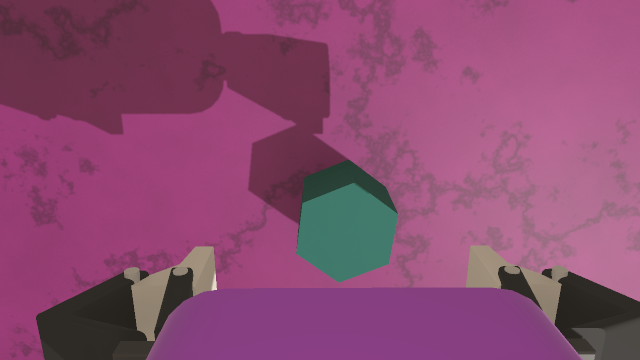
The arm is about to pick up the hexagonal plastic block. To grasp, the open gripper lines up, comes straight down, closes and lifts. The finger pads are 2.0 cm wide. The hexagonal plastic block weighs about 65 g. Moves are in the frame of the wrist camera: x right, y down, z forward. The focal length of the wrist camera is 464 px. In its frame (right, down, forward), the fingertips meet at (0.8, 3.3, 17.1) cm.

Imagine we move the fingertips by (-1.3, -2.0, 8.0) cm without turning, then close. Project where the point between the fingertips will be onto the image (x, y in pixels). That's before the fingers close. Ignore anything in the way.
(310, 204)

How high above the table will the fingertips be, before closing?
0.7 cm

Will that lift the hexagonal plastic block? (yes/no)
yes
